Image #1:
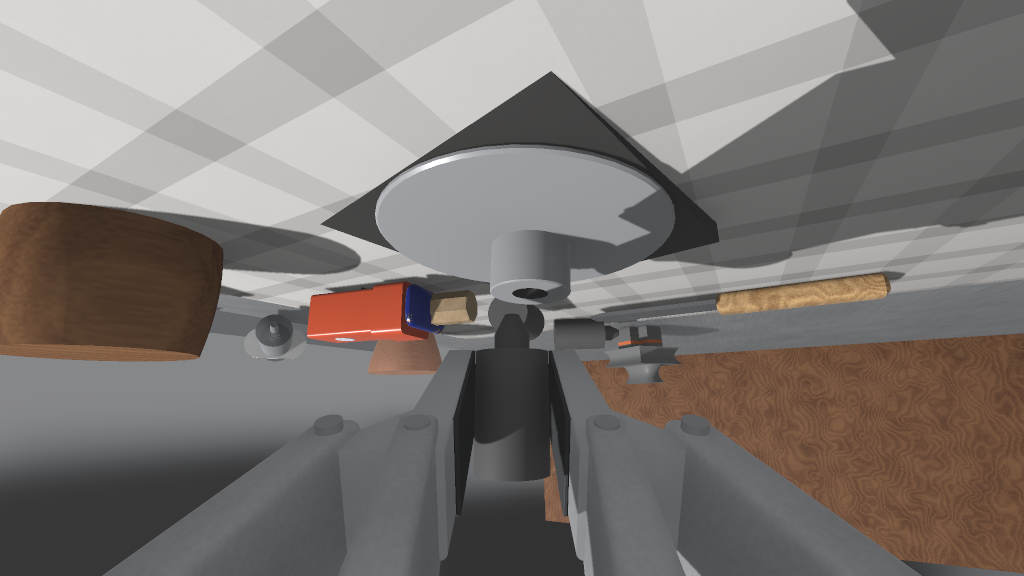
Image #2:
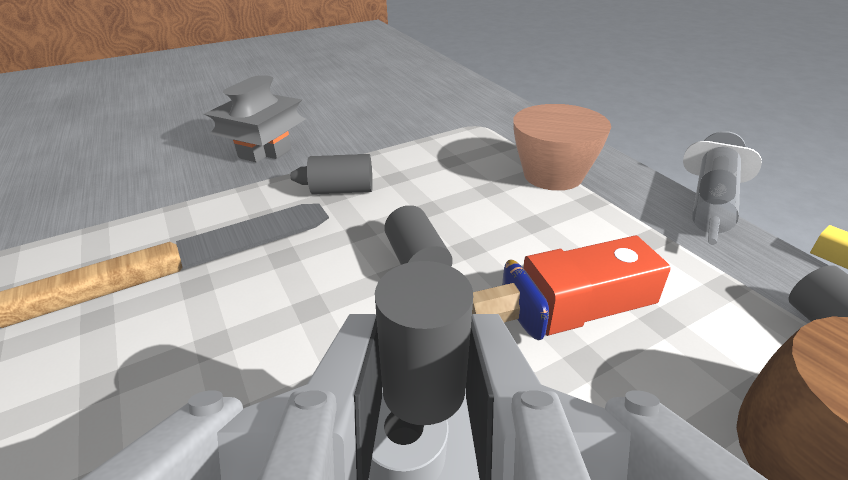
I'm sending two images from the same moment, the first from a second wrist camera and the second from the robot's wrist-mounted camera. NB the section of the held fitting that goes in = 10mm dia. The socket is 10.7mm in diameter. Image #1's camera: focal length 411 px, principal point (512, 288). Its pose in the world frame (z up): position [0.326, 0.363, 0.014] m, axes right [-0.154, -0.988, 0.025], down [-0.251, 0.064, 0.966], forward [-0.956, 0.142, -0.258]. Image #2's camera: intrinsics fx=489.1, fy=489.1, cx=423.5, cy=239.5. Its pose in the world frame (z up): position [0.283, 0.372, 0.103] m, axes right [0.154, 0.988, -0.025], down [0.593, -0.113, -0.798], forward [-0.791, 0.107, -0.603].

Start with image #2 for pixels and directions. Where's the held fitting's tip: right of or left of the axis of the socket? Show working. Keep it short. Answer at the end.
Leading end at (424, 413), socket at (403, 425)
Gap along the axis ≈ 6.7 mm
Pushed straight in, it lands at (423, 426)
Its miss has a component of 19.4 px right
Scale that way ≈ 3.72 px/mm
Offset = 19.4 / 3.72 = 5.2 mm
Answer: right
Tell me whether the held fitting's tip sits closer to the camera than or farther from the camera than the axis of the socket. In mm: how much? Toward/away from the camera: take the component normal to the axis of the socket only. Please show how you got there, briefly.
Image #2: leading end at (424, 413), socket at (403, 425)
Image #1: leading end at (511, 315), socket at (530, 293)
Let g be the gap along the axis, d the offset away from image #2's camera, and s the offset to the right in image #2
s ≈ 5.2 mm
In image #2 it looks 2.9 mm out along the axis: 0.48 g + 0.87 d - 0.03 s = 2.9
In image #1 it looks 6.3 mm out along the axis: 0.95 g + 0.3 d - 0.01 s = 6.3
Solving: g = 6.8 mm, d = -0.2 mm
Answer: closer, 0.2 mm
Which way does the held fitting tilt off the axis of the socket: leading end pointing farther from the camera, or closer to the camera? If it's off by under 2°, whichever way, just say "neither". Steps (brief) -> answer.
Leading end at (424, 413)
30 mm back along its center line: (424, 334)
If it were straight, that would be at (427, 340)
The difference has a component of 6.4 px farther from the camera
At about 3.6 px/mm, that's 6.4 / 3.6 = 1.8 mm
Its rear end leans asin(1.8 / 30) = 3° that way, so its leading end points closer to the camera
Answer: closer
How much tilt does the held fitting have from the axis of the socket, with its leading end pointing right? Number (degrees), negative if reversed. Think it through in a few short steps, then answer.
Leading end at (424, 413)
30 mm back along its center line: (424, 334)
If it were straight, that would be at (427, 340)
The difference has a component of 3.5 px left
At about 4.51 px/mm, that's 3.5 / 4.51 = 0.8 mm
Its rear end leans asin(0.8 / 30) = 2° that way, so its leading end points right
Answer: 2
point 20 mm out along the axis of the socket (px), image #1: (529, 361)
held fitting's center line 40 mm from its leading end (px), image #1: (511, 462)
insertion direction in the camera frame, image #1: [0.03, -0.95, 0.31]
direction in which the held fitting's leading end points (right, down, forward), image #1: [0.00, -0.97, 0.25]
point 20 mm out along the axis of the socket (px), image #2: (403, 383)
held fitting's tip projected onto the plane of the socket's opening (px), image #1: (512, 293)
